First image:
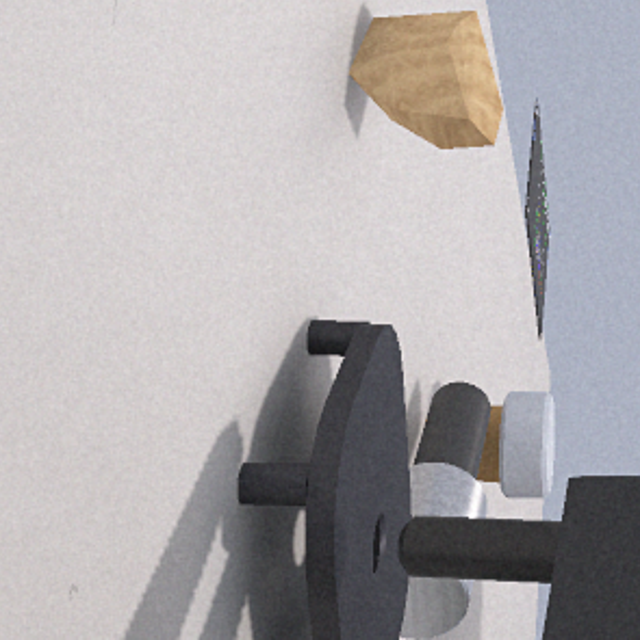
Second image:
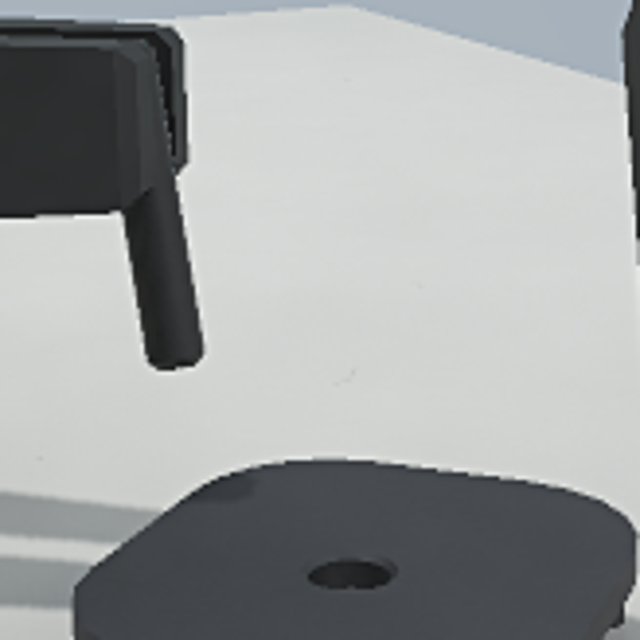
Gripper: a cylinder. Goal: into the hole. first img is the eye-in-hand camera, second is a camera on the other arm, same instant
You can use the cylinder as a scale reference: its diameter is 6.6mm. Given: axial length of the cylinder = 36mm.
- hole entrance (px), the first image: (379, 546)
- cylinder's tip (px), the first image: (405, 545)
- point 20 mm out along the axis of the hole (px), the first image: (526, 548)
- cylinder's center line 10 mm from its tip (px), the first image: (490, 549)
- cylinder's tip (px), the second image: (177, 367)
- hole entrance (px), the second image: (350, 570)
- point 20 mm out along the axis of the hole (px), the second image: (344, 362)
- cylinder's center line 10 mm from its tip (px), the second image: (162, 278)
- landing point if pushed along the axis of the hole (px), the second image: (182, 452)
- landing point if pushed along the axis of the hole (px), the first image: (316, 543)

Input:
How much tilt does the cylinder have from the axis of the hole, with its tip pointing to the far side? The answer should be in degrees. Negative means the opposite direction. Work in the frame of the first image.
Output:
+13

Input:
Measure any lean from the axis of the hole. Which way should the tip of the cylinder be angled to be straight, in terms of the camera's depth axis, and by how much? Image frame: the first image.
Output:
Toward the camera, 13°

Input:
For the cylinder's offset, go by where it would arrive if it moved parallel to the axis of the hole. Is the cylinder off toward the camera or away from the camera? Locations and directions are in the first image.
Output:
toward the camera

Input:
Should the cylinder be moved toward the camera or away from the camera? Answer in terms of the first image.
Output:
away from the camera
